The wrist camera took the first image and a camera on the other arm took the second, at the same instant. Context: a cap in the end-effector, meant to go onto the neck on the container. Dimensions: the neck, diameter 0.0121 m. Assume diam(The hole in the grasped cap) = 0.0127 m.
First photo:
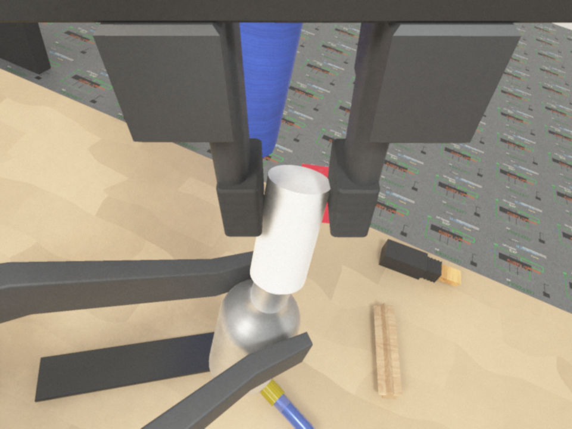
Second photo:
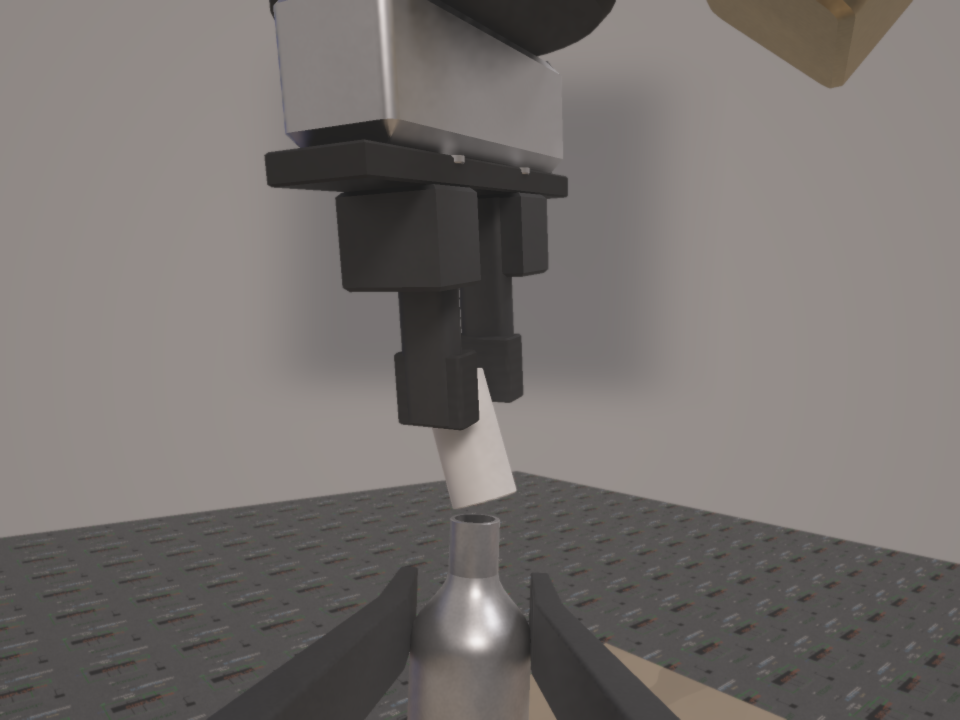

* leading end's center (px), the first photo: (277,275)
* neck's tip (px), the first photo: (276,275)
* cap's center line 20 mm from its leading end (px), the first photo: (291,216)
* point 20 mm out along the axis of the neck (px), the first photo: (292,236)
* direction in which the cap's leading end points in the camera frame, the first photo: [-0.18, 0.84, 0.50]
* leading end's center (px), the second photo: (484,500)
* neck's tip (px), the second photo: (475,518)
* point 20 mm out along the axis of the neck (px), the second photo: (478,435)
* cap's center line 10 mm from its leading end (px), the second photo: (474,459)
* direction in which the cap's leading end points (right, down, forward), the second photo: [0.26, 0.95, -0.15]
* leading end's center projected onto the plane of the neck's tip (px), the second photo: (484,520)
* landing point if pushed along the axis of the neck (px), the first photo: (274,284)
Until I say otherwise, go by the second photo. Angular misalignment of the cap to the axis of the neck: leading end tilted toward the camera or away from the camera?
toward
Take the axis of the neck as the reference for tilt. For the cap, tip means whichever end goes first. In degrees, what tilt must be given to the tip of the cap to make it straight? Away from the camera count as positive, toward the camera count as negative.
+7°
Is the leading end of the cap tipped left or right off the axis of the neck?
right
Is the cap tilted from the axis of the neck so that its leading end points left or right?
right
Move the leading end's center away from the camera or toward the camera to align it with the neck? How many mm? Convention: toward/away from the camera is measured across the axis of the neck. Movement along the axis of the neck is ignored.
away, 2 mm
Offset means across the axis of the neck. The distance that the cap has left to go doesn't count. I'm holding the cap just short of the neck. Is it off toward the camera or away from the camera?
It's off toward the camera.
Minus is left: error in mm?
2 mm
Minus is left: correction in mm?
-2 mm
